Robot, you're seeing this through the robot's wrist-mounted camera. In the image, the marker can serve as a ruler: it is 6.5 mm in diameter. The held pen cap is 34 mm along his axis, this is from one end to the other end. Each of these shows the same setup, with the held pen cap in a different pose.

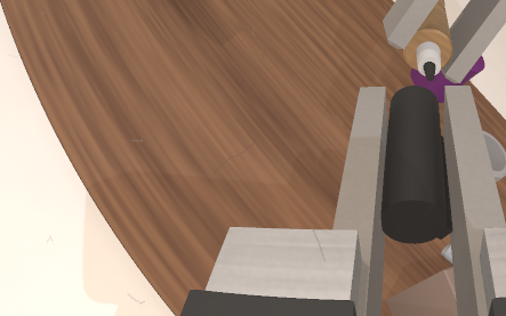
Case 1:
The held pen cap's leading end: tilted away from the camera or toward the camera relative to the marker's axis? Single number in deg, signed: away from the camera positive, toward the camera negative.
3
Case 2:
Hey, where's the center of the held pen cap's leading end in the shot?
(414, 105)
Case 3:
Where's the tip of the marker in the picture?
(430, 77)

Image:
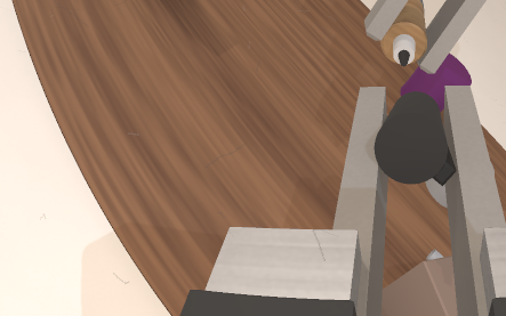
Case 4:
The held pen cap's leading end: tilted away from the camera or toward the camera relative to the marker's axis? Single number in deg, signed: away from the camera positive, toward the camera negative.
24
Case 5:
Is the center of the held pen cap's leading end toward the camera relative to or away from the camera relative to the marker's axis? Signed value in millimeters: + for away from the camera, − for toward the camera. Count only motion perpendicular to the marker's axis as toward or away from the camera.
3
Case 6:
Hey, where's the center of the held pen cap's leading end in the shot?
(416, 115)
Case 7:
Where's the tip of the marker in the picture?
(403, 63)

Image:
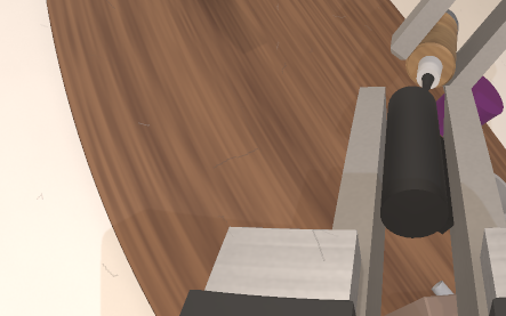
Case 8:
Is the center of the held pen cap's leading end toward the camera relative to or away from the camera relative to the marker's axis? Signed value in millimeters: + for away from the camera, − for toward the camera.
0
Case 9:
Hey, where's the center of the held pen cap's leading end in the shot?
(412, 106)
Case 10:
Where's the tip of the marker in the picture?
(426, 87)

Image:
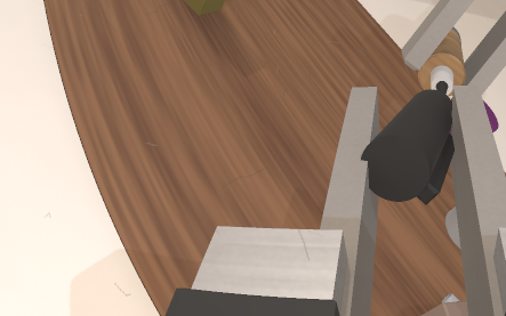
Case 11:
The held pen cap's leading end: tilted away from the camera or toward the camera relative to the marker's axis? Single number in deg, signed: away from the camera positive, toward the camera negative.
11
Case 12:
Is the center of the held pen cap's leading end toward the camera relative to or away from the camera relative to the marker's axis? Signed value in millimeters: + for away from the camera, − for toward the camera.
-1
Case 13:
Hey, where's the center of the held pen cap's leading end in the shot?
(431, 112)
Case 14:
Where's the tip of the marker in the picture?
(442, 94)

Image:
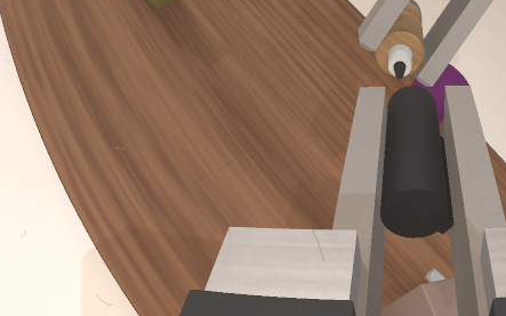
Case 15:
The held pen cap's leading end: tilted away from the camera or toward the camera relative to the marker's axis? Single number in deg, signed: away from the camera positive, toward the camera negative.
0
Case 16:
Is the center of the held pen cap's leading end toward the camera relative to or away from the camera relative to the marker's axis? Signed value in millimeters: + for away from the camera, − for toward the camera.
2
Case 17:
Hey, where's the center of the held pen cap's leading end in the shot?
(412, 106)
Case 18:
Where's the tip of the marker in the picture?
(399, 75)

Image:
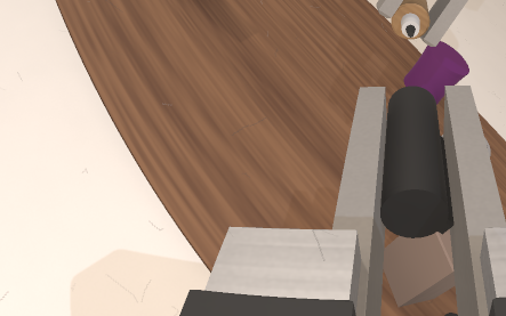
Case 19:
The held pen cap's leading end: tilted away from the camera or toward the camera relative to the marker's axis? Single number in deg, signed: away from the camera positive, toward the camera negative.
0
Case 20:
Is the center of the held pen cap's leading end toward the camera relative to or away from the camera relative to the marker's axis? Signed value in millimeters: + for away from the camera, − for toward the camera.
0
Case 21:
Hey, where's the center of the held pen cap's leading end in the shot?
(412, 106)
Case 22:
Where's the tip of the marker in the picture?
(410, 34)

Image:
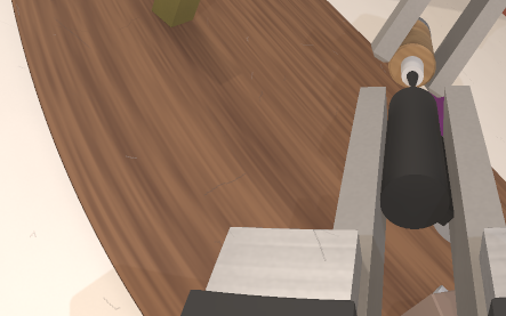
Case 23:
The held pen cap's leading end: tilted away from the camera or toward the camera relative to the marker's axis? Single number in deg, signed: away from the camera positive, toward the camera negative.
0
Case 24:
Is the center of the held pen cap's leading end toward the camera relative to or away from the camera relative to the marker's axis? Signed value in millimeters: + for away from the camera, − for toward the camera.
0
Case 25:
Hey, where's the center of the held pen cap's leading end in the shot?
(413, 108)
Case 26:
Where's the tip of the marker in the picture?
(412, 83)

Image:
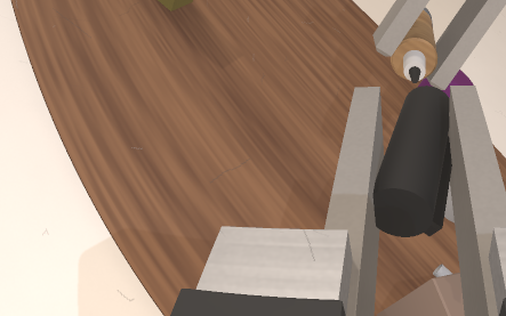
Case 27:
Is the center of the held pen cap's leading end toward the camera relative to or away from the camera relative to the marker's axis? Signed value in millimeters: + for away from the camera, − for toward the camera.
-2
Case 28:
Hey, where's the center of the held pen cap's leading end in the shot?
(428, 106)
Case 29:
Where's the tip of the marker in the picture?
(415, 80)
